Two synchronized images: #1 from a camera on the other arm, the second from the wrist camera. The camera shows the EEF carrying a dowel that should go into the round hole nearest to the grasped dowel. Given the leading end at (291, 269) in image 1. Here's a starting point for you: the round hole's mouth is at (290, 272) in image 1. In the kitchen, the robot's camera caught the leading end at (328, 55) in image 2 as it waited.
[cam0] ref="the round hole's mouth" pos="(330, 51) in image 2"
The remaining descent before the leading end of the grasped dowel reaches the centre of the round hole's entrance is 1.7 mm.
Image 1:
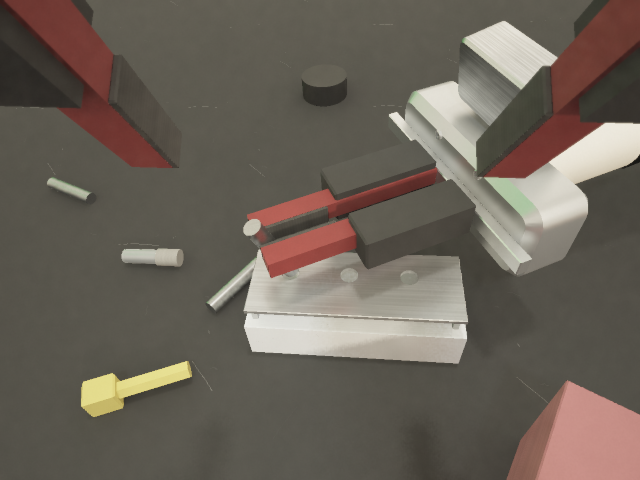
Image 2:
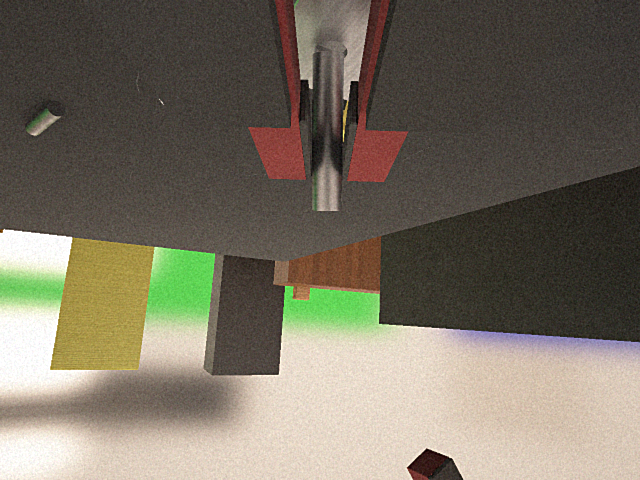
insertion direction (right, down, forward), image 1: [0.05, 0.67, 0.74]
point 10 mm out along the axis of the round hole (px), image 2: (329, 84)
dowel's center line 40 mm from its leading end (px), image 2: (326, 199)
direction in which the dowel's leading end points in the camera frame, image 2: [0.01, -0.99, -0.17]
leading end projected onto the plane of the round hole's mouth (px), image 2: (328, 49)
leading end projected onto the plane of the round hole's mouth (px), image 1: (291, 271)
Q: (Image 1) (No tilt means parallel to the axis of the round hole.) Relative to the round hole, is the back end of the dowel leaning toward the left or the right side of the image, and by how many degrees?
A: Toward the left side, 20 degrees
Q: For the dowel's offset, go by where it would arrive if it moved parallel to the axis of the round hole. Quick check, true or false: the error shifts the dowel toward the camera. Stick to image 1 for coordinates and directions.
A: False
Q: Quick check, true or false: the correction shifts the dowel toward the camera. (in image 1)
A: True
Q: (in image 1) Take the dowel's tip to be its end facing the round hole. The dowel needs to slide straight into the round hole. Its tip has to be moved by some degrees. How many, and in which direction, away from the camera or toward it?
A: 7 degrees, toward the camera.
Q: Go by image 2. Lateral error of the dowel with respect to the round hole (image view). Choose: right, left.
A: Left
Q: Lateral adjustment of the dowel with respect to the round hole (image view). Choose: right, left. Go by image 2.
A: Right
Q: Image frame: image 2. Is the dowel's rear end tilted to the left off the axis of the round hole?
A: no
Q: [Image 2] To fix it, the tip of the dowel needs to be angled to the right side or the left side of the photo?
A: It needs to be angled to the right side.
